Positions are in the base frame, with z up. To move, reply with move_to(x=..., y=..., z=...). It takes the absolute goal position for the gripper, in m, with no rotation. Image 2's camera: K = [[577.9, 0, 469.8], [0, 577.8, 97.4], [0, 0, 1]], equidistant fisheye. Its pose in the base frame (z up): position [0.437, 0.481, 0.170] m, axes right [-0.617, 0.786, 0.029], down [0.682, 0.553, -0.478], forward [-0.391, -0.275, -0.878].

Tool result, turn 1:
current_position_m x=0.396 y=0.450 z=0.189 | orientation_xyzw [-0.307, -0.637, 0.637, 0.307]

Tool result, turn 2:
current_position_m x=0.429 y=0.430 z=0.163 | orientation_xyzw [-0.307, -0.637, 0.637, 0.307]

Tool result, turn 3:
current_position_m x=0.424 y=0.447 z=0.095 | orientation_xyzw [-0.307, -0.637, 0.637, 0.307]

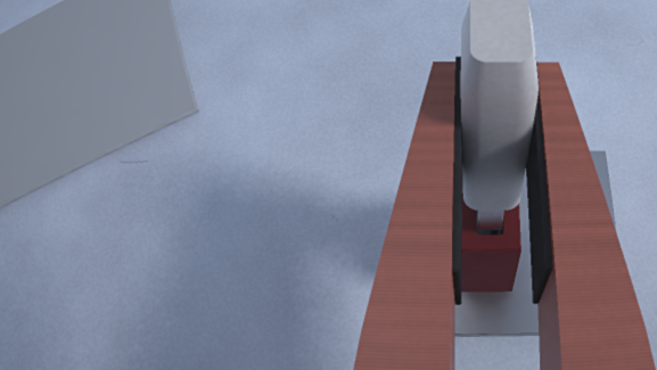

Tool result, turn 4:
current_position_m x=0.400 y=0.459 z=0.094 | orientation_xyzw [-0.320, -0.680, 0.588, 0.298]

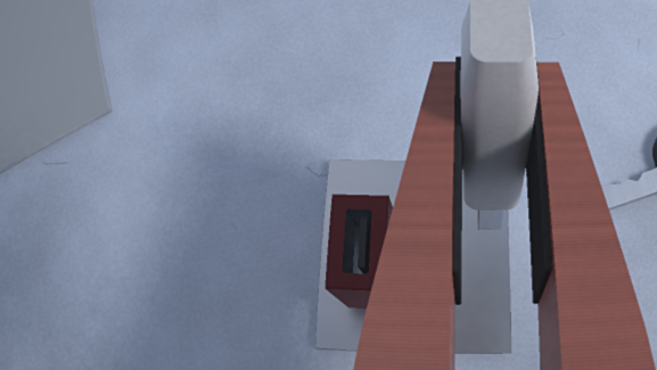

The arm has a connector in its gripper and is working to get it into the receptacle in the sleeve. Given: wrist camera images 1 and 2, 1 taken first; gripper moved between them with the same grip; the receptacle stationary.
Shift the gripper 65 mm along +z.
move_to(x=0.400, y=0.459, z=0.159)
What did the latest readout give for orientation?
[-0.320, -0.680, 0.588, 0.298]
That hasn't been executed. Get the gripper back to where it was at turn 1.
move_to(x=0.396, y=0.450, z=0.189)
